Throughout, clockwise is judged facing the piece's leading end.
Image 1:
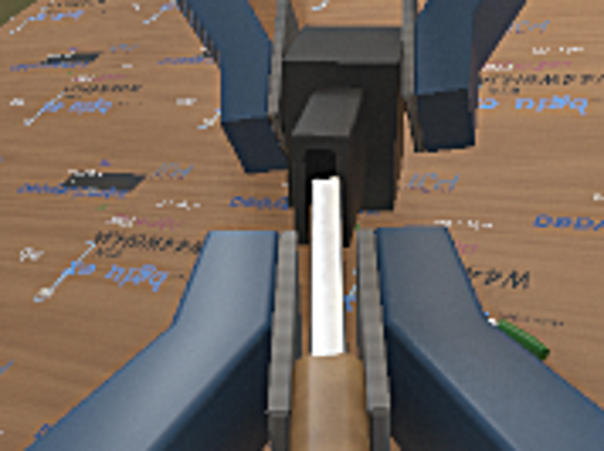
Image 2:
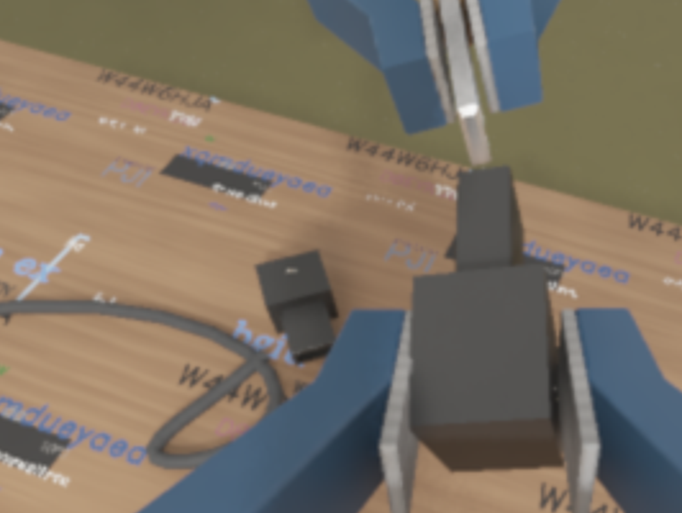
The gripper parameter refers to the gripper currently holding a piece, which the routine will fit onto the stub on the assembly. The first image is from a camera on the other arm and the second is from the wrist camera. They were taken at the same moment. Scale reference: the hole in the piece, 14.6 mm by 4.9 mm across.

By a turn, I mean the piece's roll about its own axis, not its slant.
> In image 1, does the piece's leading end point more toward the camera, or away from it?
Toward

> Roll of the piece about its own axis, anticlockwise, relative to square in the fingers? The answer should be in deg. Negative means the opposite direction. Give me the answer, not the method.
-10

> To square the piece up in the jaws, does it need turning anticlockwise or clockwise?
Anticlockwise
